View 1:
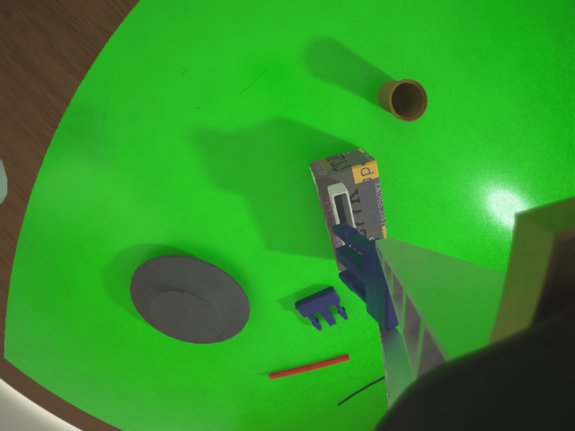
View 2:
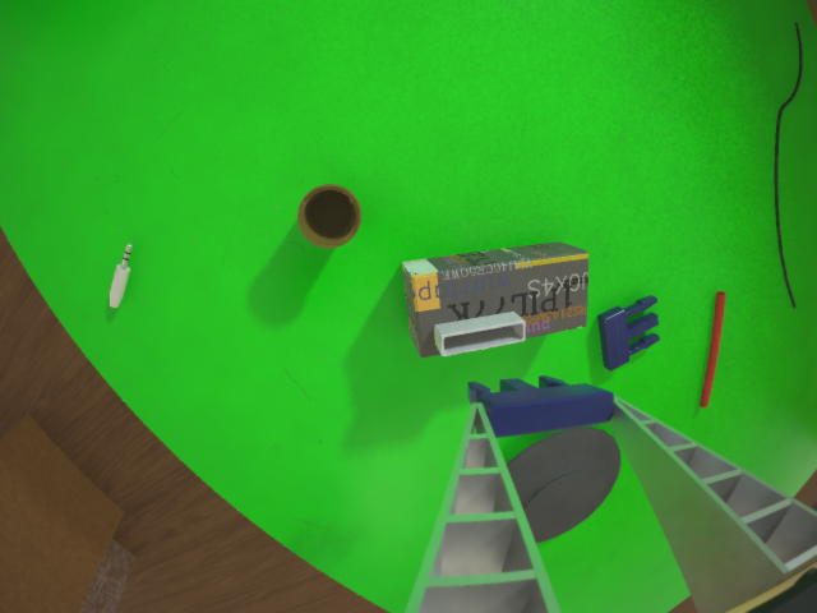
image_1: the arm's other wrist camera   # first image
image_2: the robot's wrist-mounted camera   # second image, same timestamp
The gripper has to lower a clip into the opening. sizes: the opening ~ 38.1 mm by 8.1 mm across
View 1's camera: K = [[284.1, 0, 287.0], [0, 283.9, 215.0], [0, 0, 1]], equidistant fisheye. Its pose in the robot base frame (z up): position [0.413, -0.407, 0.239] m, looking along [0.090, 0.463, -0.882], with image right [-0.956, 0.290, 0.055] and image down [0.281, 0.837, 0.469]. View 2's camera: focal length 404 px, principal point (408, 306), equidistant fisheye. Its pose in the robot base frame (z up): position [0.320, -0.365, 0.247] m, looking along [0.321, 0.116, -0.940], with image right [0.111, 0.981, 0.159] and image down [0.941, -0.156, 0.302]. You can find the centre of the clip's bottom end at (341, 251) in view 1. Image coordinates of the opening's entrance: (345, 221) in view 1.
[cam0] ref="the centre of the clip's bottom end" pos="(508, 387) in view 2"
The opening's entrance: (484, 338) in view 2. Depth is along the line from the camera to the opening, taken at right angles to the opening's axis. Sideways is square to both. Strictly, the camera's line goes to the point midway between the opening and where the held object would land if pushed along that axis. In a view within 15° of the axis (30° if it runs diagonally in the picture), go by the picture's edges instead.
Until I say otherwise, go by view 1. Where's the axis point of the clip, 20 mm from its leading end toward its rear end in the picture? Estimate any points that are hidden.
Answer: (362, 268)
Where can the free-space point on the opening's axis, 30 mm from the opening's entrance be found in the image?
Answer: (358, 248)
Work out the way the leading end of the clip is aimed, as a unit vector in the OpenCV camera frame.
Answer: [-0.35, -0.31, 0.88]
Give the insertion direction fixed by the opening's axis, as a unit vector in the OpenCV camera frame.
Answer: [-0.06, -0.47, 0.88]
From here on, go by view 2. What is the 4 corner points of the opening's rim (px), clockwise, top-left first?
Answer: (443, 337), (523, 323), (523, 339), (444, 354)
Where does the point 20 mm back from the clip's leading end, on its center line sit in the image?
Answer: (526, 397)
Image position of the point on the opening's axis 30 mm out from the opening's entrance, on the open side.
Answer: (510, 367)
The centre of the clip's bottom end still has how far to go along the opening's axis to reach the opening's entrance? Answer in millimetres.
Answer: 29 mm
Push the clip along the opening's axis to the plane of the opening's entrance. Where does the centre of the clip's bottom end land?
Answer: (485, 357)
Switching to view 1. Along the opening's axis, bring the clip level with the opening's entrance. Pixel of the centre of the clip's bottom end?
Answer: (331, 224)
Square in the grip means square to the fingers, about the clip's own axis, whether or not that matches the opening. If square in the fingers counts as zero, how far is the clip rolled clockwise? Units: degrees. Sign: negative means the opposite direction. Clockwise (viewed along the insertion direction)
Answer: -2
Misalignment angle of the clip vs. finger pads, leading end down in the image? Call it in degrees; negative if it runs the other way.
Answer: -4
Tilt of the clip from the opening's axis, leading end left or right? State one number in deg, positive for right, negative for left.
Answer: -19
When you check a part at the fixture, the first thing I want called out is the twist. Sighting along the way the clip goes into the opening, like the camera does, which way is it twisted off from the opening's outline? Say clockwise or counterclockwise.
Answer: clockwise
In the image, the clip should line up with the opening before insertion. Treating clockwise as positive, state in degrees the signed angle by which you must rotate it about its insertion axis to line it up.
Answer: -6°
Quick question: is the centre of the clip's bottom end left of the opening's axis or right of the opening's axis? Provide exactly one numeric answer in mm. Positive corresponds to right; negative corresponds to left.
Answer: -9
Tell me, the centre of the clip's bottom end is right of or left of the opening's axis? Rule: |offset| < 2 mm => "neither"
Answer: Left
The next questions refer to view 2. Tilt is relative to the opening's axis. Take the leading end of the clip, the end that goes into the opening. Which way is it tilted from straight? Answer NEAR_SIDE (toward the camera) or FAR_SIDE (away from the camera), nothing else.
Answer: FAR_SIDE
